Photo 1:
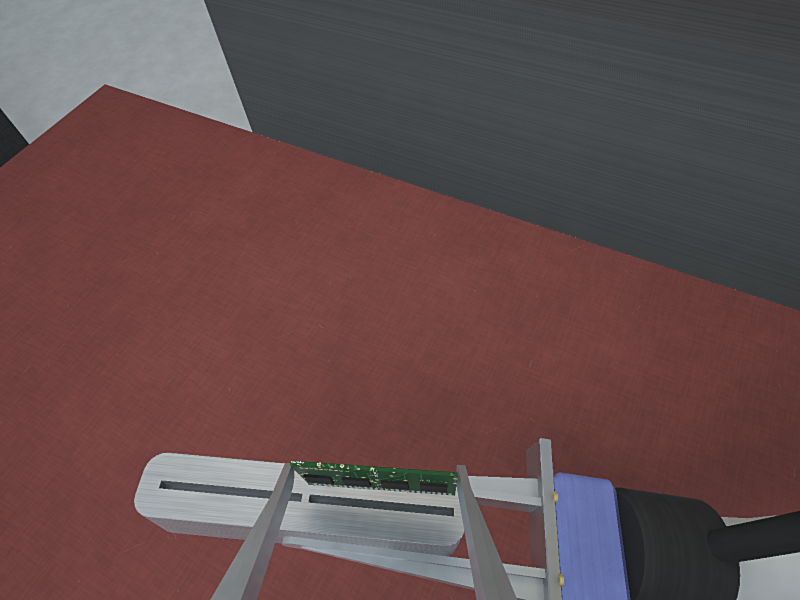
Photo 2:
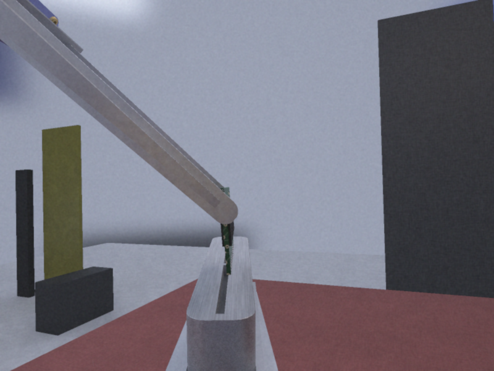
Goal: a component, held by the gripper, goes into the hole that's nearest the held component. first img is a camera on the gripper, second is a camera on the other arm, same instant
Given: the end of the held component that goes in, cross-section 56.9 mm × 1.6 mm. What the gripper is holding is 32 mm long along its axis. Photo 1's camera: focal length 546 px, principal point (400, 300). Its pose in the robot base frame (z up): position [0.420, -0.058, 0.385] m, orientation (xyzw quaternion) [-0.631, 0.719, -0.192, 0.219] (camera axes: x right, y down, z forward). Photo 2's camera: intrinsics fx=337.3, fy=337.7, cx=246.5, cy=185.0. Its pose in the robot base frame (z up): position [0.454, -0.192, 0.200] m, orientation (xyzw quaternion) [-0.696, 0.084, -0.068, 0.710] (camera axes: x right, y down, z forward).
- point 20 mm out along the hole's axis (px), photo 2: (223, 241)
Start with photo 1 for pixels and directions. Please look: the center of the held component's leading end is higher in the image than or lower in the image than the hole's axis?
higher
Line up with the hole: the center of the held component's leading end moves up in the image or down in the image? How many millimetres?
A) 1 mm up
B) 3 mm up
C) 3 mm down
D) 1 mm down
C
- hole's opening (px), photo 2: (223, 284)
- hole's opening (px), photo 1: (381, 505)
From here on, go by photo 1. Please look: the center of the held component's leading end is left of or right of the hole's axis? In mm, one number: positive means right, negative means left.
0
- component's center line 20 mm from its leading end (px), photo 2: (227, 214)
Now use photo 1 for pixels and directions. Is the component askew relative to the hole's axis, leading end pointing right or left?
right
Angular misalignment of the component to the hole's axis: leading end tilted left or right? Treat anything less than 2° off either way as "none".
right
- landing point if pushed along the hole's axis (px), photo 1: (381, 496)
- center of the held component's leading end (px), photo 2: (231, 258)
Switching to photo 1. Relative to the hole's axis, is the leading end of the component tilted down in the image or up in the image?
up
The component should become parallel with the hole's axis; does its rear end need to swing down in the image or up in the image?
up
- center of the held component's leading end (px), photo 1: (381, 488)
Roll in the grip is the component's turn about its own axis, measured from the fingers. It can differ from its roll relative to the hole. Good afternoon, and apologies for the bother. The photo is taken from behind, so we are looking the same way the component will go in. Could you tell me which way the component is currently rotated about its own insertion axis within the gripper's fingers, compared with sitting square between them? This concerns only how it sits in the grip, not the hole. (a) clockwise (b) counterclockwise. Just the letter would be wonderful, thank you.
a
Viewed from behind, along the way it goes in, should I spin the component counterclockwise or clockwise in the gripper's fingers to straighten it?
counterclockwise
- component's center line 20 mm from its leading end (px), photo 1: (376, 476)
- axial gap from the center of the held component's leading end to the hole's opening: 12 mm
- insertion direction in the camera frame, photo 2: [0.00, 1.00, 0.07]
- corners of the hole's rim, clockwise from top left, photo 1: (309, 494), (454, 507), (453, 516), (308, 502)
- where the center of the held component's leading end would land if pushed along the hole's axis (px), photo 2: (231, 284)
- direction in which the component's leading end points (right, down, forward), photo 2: [0.08, 1.00, 0.00]
